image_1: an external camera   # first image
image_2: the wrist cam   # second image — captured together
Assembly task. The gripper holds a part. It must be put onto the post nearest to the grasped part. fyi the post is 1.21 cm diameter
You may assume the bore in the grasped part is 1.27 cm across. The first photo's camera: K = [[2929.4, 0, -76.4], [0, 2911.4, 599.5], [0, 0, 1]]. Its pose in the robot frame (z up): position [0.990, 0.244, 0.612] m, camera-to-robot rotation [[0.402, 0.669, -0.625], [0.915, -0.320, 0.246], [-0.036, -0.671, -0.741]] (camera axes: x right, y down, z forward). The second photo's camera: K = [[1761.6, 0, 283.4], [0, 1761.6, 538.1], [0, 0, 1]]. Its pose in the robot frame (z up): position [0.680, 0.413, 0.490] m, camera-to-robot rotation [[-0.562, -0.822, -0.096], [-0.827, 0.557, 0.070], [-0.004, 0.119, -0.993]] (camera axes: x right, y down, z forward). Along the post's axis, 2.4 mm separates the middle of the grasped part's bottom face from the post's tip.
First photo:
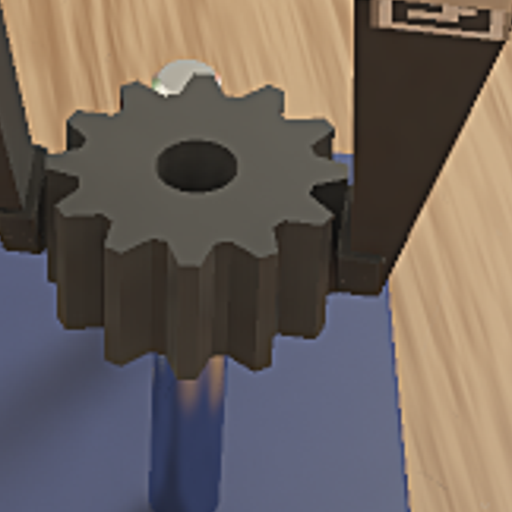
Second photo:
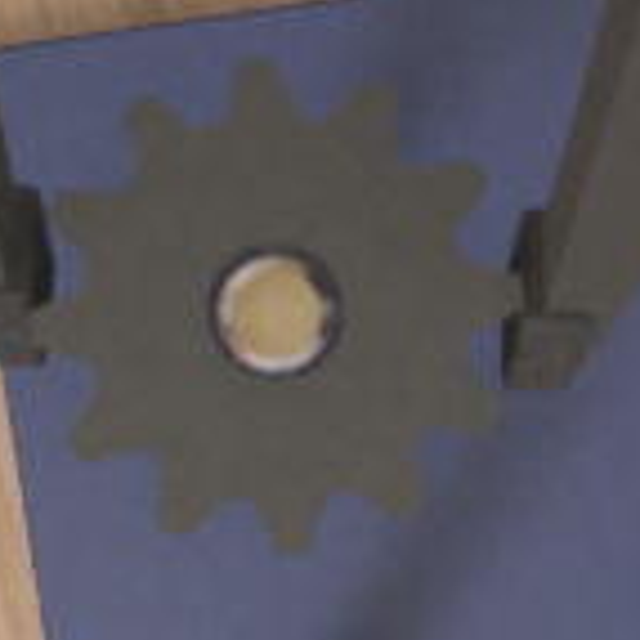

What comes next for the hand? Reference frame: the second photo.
It's lined up and straight, so push it straight on.
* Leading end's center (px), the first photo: (193, 280)
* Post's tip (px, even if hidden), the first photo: (192, 291)
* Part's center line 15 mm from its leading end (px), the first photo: (195, 207)
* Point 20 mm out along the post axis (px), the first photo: (197, 195)
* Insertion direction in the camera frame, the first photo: [0.04, 0.67, 0.74]
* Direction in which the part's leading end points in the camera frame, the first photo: [0.05, 0.67, 0.74]
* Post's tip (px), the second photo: (275, 313)
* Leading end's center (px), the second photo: (275, 313)
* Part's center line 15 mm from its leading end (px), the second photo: (276, 312)
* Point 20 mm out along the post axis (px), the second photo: (274, 312)
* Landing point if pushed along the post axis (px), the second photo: (275, 313)
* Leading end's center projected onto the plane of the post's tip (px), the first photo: (192, 291)
